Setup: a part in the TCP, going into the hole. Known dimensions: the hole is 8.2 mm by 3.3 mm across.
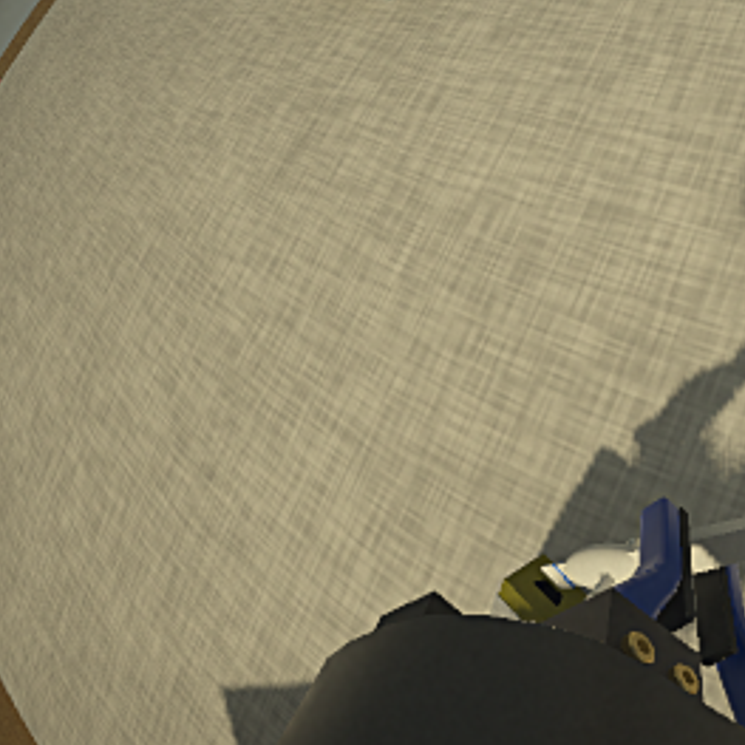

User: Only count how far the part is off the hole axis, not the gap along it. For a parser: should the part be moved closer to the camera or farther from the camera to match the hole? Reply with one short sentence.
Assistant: It should be moved closer to the camera.
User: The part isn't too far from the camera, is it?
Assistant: Yes, it is.
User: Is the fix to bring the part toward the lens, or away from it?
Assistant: Toward the lens, 2.1 mm.
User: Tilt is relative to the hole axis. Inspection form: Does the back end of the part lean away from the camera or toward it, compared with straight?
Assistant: The back end leans 7° toward the camera.
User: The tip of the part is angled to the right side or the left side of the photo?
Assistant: It is angled to the left side.
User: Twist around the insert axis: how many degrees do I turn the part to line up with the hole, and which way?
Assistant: 13°, clockwise
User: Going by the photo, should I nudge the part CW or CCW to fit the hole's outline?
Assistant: Nudge it 13° CW.
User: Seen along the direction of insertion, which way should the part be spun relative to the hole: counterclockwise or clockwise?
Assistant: It should be spun clockwise.
